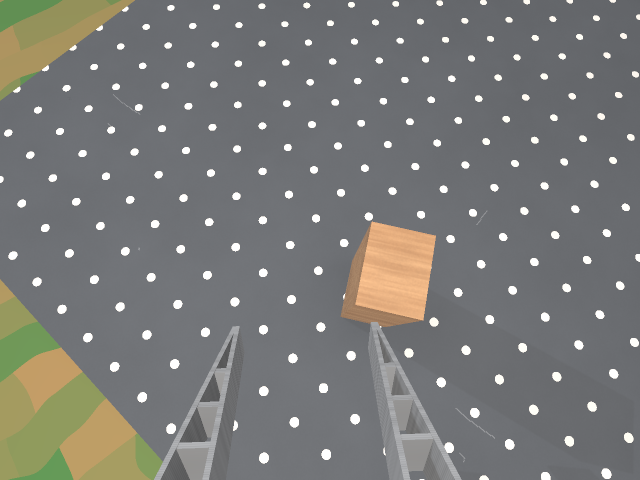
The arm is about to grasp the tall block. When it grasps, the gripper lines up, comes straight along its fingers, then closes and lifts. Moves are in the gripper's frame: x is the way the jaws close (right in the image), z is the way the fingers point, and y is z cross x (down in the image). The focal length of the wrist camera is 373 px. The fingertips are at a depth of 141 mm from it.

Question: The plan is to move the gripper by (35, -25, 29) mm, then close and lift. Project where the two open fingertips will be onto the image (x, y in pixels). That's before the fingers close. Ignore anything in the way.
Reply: (331, 238) and (449, 235)

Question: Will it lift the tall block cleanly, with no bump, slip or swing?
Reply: Yes.

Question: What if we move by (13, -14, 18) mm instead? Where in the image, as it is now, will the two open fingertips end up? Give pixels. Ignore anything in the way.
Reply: (275, 278) and (396, 274)

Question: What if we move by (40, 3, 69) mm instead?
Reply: (334, 238) and (423, 236)

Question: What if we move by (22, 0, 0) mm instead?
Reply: (299, 337) and (425, 333)

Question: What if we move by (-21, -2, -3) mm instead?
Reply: (183, 345) and (315, 341)

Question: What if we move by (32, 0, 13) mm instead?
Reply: (324, 312) and (442, 309)

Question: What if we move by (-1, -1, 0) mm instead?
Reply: (240, 337) and (367, 333)

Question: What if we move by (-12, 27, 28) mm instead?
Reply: (232, 331) and (332, 328)
